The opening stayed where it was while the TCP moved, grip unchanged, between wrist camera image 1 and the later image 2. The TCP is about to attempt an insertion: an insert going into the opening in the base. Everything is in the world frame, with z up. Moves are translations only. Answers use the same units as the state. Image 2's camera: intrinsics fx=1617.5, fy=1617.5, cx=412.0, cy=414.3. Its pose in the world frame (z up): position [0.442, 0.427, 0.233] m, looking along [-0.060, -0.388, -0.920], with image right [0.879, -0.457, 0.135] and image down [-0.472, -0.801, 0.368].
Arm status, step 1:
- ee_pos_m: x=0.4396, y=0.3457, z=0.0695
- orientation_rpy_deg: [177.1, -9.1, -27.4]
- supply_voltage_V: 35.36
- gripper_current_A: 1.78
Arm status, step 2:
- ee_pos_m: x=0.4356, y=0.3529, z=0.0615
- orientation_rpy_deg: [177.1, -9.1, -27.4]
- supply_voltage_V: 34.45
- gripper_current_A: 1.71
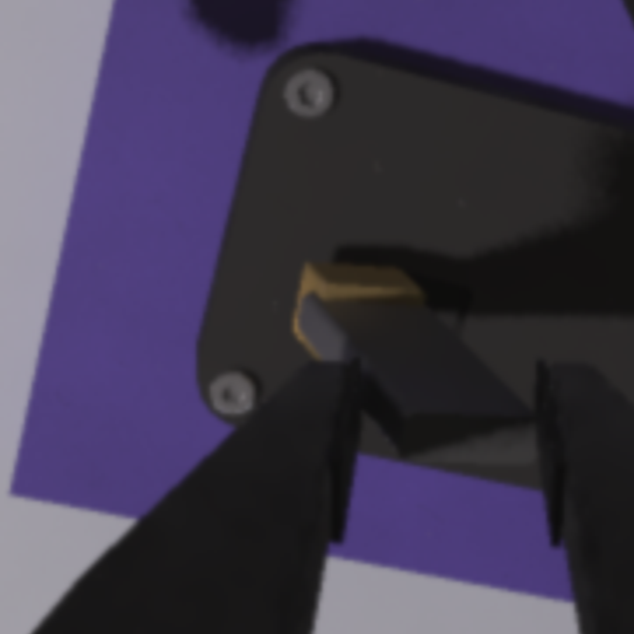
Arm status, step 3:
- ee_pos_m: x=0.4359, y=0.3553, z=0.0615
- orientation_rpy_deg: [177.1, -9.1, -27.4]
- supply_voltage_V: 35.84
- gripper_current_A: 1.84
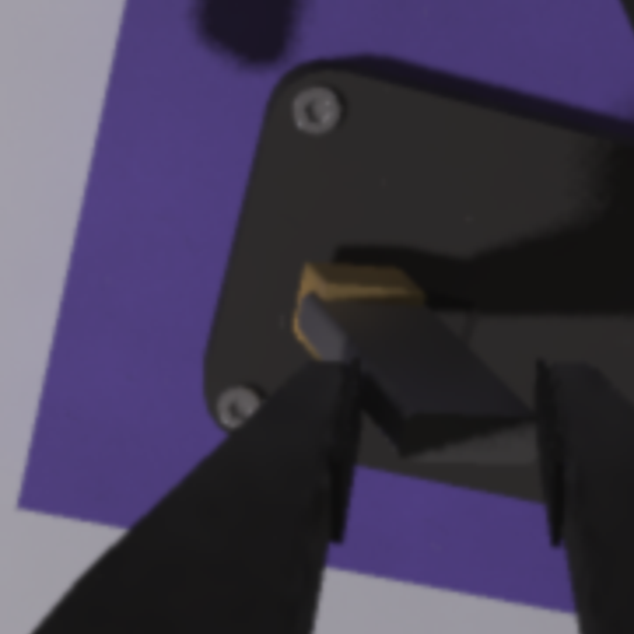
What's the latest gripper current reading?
1.84 A

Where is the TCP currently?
x=0.4359, y=0.3553, z=0.0615

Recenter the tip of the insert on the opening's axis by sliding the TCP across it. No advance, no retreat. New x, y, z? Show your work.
Now at x=0.4359, y=0.3553, z=0.0615
Move by x=0.0058, y=-0.0103, z=0.0000
x: 0.4359 + 0.0058 = 0.4417
y: 0.3553 - 0.0103 = 0.3450
z: 0.0615 + 0.0000 = 0.0615
Answer: x=0.4417, y=0.3450, z=0.0615

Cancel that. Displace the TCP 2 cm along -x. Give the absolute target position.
x=0.4159, y=0.3553, z=0.0615
